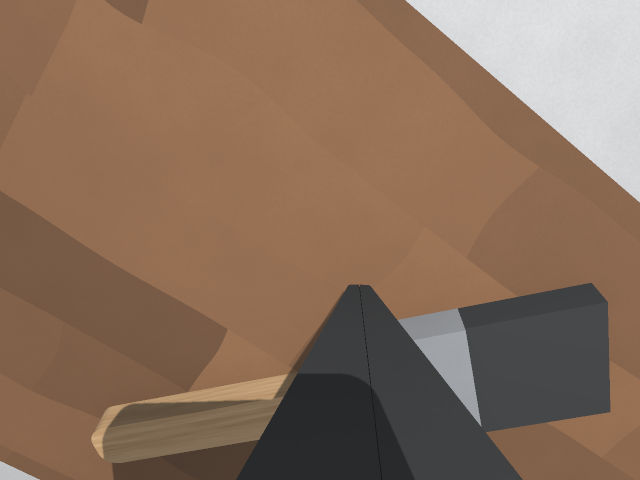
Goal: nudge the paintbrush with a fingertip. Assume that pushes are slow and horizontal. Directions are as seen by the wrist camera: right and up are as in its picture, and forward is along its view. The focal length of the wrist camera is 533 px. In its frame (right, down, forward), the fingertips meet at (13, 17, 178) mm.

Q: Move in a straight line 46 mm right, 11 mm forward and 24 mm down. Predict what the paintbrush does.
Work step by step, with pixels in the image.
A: The push goes from (358, 290) to (486, 356).
In the image, it goes mostly right.
The center of mass is at (390, 386). Projected to the push's height, it's at (389, 382).
The push's line passes above the center of mass.
Pushing right, above the center of mass, turns it clockwise.
Answer: It slides, and turns clockwise by about 10° (seen from above).
